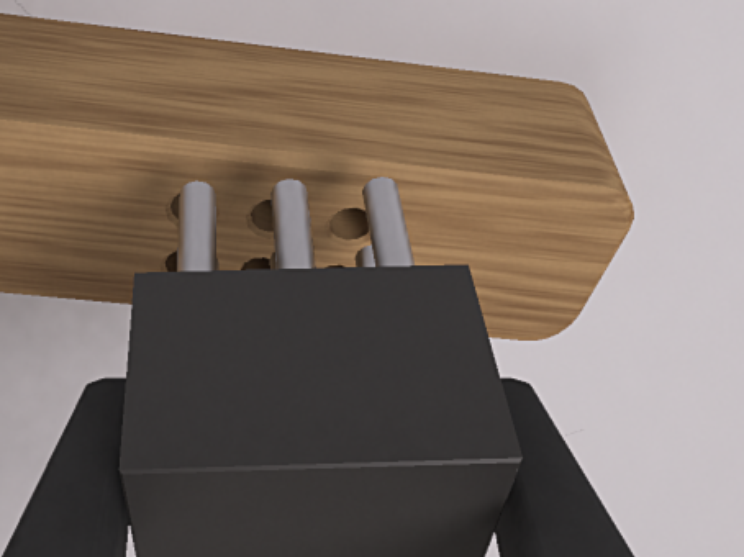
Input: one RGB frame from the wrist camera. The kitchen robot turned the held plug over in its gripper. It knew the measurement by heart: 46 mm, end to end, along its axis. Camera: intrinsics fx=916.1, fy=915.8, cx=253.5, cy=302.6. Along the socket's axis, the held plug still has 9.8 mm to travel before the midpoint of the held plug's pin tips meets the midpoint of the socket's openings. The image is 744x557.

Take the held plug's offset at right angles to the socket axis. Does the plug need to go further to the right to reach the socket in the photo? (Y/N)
N

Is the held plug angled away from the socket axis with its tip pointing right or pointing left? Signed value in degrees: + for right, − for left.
-2

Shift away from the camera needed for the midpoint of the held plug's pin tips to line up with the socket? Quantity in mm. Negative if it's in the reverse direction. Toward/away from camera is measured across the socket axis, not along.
13

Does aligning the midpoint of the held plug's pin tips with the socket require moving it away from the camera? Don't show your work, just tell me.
Yes

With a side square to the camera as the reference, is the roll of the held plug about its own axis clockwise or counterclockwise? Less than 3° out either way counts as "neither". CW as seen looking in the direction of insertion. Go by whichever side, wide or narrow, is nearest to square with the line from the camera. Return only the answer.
Clockwise

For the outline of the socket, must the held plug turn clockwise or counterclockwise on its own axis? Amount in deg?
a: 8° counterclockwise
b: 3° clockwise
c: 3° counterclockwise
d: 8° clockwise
d

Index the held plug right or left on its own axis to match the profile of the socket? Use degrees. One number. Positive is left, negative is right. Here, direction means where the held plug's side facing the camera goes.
-8
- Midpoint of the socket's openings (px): (266, 248)
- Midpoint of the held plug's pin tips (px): (287, 227)
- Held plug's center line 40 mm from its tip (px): (310, 480)
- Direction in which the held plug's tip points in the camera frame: [-0.04, -0.73, 0.69]
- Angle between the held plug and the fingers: 2°
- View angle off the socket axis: 44°
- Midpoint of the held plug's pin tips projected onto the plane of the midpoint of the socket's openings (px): (286, 181)
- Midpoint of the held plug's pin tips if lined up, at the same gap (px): (267, 294)
